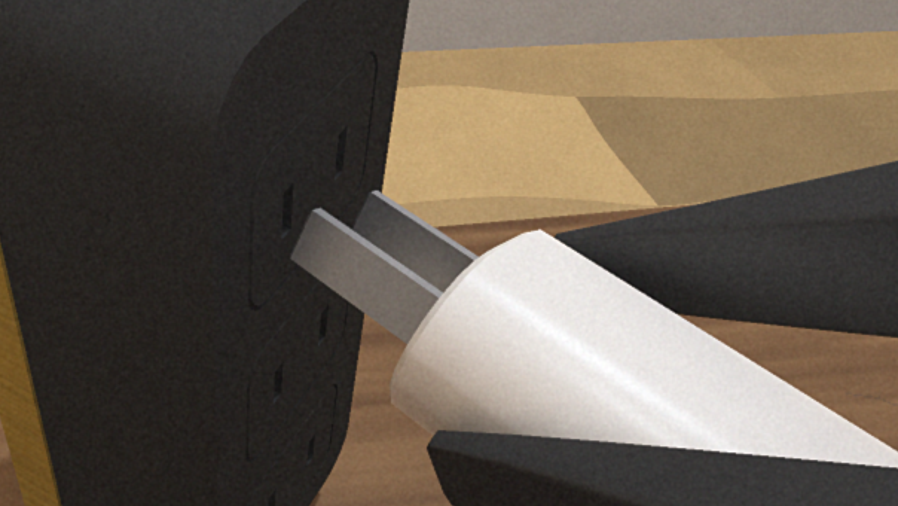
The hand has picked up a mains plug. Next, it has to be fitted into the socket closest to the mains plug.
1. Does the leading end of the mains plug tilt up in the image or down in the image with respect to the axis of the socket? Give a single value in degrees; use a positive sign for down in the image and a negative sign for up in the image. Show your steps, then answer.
Leading end at (332, 221)
30 mm back along its center line: (565, 382)
If it were straight, that would be at (598, 327)
The difference has a component of 62.5 px down in the image
At about 10.06 px/mm, that's 62.5 / 10.06 = 6.2 mm
Its rear end leans asin(6.2 / 30) = 12° that way, so its leading end points up in the image
=> -12
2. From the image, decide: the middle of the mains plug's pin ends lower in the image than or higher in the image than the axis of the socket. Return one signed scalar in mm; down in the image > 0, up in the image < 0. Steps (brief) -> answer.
Leading end at (332, 221), socket at (314, 181)
Gap along the axis ≈ 4.6 mm
Pushed straight in, it lands at (297, 207)
Its miss has a component of 30.4 px down in the image
Scale that way ≈ 8.69 px/mm
Offset = 30.4 / 8.69 = 3.5 mm
=> 3.5
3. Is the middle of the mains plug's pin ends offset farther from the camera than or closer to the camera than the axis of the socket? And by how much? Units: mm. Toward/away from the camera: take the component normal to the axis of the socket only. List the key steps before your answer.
Leading end at (332, 221), socket at (314, 181)
Gap along the axis ≈ 4.6 mm
Pushed straight in, it lands at (297, 207)
Its miss has a component of 7.1 px closer to the camera
Scale that way ≈ 3.03 px/mm
Offset = 7.1 / 3.03 = 2.3 mm
=> Closer, 2.3 mm
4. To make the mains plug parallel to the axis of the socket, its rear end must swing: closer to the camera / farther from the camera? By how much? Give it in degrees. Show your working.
If it were straight, the mains plug would be seen about 72° from end-on
It's seen about 69° from end-on
Its rear end leans 72 - 69 = 3° closer to the camera, so its leading end points farther from the camera
=> Farther, 3°
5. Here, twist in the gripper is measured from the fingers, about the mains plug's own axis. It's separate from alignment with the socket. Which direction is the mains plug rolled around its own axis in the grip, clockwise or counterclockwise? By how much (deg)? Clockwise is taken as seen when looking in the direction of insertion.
Clockwise, 22°
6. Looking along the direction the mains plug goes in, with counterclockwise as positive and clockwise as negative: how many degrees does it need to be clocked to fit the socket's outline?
22°
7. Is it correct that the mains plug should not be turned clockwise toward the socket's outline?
Yes
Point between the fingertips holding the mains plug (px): (502, 357)
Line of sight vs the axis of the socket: 70°
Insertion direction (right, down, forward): [-0.83, -0.38, 0.41]
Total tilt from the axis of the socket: 12°
